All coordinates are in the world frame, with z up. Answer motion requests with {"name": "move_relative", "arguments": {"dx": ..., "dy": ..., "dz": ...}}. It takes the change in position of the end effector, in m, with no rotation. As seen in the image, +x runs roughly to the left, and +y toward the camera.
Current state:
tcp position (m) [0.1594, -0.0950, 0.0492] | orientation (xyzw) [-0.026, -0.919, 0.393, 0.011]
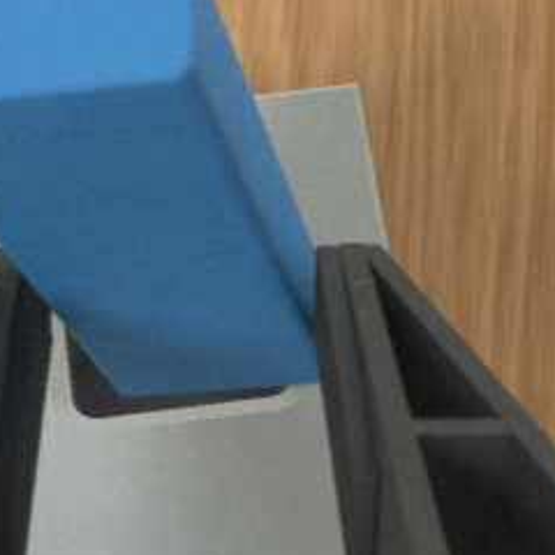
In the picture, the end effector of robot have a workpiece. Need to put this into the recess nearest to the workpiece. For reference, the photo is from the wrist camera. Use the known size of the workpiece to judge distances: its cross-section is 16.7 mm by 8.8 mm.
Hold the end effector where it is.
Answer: {"name": "move_relative", "arguments": {"dx": 0.0000, "dy": 0.0000, "dz": 0.0000}}
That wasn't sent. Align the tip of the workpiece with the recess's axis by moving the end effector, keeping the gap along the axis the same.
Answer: {"name": "move_relative", "arguments": {"dx": 0.0033, "dy": -0.0044, "dz": 0.0000}}
